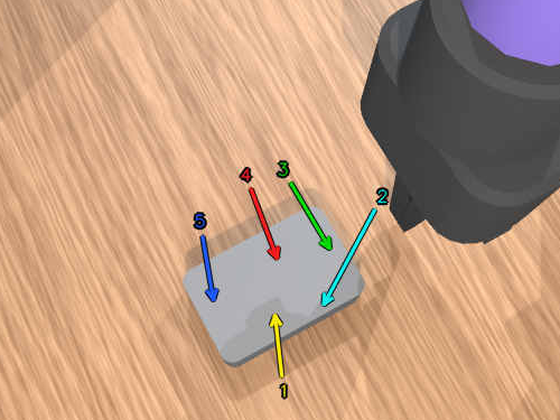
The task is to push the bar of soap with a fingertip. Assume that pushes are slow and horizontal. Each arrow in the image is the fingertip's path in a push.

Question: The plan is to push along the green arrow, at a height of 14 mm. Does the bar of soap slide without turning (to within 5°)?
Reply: No
